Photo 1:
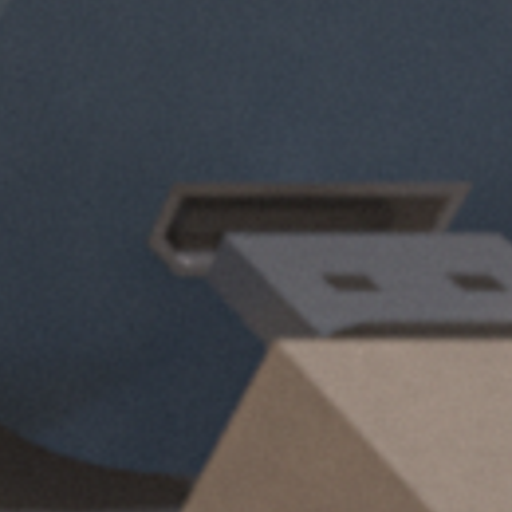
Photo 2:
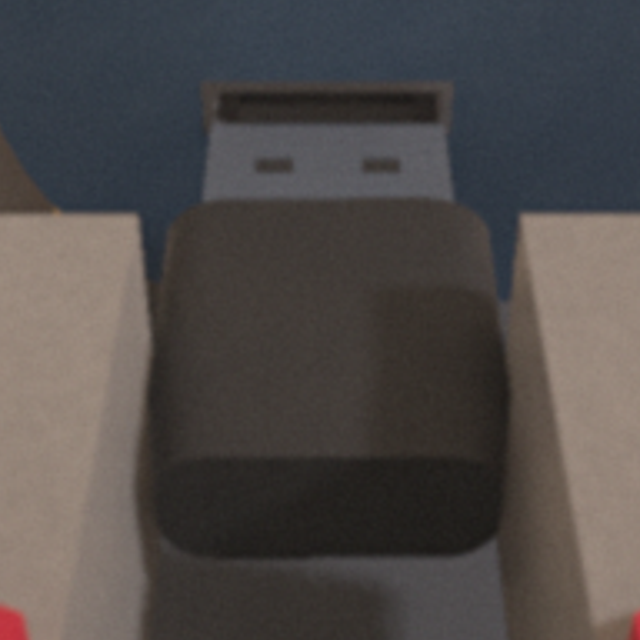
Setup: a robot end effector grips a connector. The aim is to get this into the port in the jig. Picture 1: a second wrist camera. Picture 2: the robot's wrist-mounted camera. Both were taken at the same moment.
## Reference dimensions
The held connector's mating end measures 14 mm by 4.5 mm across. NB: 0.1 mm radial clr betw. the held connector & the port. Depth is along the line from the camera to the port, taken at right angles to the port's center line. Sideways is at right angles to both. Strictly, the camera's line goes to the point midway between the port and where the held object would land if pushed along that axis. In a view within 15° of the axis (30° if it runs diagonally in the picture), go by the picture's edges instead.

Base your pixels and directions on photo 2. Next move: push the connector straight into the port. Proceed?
Yes. It's lined up and straight, so push it straight in.
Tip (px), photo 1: (339, 267)
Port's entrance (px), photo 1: (298, 230)
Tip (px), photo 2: (327, 152)
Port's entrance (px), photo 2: (327, 121)
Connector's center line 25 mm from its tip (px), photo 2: (329, 477)
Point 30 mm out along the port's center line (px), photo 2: (327, 506)
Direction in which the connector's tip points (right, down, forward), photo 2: [0.00, -0.58, 0.81]
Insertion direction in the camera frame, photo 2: [0.00, -0.58, 0.81]
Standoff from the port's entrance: 3.4 mm
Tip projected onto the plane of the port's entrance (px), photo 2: (327, 119)
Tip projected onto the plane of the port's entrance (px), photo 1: (299, 228)
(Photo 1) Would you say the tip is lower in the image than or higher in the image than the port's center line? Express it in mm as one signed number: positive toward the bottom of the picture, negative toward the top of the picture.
-0.1
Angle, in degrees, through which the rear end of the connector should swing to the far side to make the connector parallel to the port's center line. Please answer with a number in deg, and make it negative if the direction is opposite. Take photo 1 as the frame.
0
